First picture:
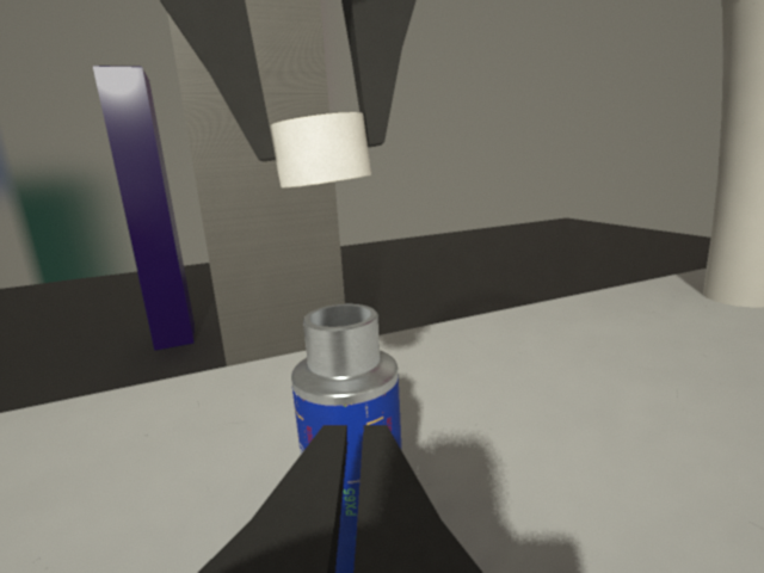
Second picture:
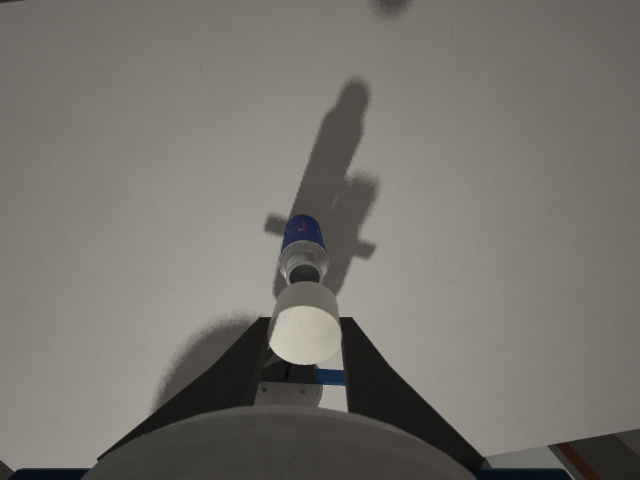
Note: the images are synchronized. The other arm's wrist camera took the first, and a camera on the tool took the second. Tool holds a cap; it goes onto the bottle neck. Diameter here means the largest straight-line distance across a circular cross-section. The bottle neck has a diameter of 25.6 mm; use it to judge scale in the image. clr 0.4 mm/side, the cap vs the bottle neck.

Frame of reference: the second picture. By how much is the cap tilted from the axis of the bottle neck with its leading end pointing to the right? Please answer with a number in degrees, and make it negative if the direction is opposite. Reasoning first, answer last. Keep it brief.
Leading end at (306, 308)
10 mm back along its center line: (305, 321)
If it were straight, that would be at (307, 322)
The difference has a component of 1.8 px to the left
At about 2.24 px/mm, that's 1.8 / 2.24 = 0.8 mm
Its rear end leans asin(0.8 / 10) = 5° that way, so its leading end points to the right
Answer: 5
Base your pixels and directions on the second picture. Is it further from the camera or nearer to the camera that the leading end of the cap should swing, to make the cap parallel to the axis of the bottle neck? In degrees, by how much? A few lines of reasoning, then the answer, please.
If it were straight, the cap would be seen about 37° from end-on
It's seen about 36° from end-on
Its rear end leans 37 - 36 = 1° nearer to the camera, so its leading end points further from the camera
Answer: 1° nearer
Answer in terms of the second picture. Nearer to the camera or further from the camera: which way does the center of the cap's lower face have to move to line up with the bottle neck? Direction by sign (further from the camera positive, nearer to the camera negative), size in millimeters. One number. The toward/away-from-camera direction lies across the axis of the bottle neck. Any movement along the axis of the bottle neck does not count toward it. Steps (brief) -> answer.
The second picture: leading end at (306, 308), bottle neck at (304, 278)
The first picture: leading end at (326, 181), bottle neck at (340, 315)
Let g be the gap along the axis, d the offset away from the second picture's camera, and s the offset to the right in the second picture
s ≈ 0.6 mm
In the second picture it looks 14.5 mm out along the axis: 0.5 g + 0.87 d = 14.5
In the first picture it looks 45.3 mm out along the axis: 0.94 g - 0.33 d + 0.05 s = 45.3
Solving: g = 44.9 mm, d = -9.2 mm
Answer: 9.2
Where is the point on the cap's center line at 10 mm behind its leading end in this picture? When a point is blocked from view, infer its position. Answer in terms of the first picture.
(321, 150)
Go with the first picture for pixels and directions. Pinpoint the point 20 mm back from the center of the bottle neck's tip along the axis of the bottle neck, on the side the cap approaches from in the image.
(335, 258)
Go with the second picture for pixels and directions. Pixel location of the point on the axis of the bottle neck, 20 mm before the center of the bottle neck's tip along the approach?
(305, 294)
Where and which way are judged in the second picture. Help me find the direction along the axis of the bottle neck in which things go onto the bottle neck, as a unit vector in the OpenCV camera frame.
[-0.08, -0.37, 0.92]
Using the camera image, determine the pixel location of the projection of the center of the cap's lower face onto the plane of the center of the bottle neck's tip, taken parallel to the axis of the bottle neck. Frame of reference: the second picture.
(304, 266)
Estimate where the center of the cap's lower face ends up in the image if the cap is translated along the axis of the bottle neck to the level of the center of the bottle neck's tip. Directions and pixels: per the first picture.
(337, 307)
